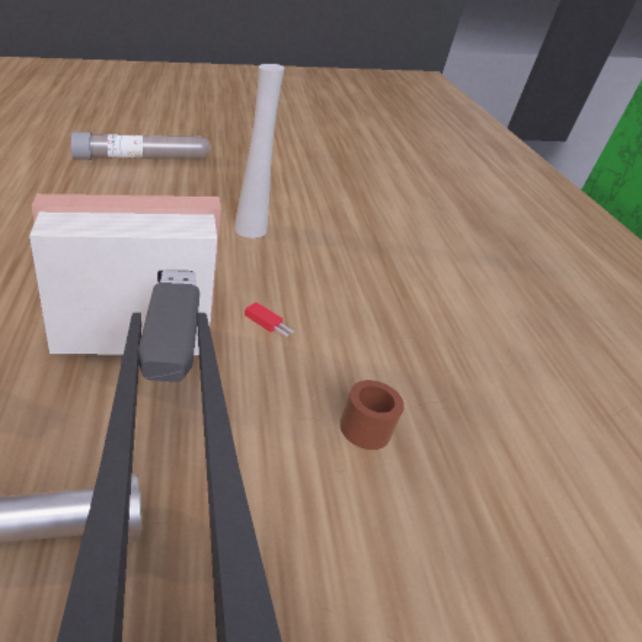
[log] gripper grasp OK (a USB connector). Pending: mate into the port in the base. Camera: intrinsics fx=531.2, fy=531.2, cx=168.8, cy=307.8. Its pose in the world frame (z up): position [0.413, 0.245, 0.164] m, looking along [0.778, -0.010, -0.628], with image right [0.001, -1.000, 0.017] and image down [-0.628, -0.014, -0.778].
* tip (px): [179, 276]
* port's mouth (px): [175, 276]
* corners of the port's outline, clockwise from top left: [158, 270], [192, 271], [192, 282], [158, 282]
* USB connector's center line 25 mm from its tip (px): [172, 315]
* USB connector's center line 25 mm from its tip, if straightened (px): [180, 320]
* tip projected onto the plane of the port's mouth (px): [179, 269]
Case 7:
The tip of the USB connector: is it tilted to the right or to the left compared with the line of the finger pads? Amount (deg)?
6 degrees right
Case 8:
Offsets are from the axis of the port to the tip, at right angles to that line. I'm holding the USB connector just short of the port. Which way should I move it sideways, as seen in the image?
Left.
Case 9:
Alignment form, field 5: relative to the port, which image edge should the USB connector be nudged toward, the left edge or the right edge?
Left edge
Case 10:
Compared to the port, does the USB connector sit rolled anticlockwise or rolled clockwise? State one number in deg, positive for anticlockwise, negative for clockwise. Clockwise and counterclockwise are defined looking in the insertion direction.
1
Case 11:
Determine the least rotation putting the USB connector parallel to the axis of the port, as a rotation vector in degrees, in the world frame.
[0, -4, 6]
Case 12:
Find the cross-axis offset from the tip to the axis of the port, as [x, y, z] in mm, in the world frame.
[0.0, 1.4, -3.2]
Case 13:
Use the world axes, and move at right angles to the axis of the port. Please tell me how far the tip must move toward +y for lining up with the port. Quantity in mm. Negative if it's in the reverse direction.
1
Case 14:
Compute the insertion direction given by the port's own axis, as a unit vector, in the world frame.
[1.00, 0.00, 0.00]
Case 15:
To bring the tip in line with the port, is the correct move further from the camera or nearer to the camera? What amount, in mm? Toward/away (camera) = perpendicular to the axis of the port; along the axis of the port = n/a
3 mm further
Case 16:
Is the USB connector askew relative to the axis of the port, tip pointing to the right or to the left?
right
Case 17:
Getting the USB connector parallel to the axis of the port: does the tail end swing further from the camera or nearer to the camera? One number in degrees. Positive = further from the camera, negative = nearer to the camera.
5
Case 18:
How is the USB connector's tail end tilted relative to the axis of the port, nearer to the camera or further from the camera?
nearer
